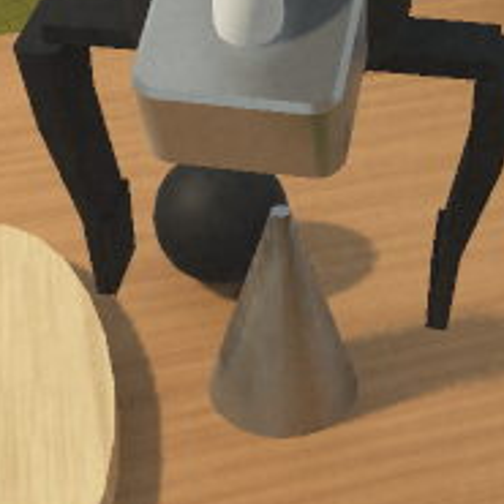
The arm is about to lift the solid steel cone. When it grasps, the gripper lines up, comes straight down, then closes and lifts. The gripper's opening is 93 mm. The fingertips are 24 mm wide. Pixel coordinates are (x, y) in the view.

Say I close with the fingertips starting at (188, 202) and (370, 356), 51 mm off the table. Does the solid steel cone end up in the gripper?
Yes.
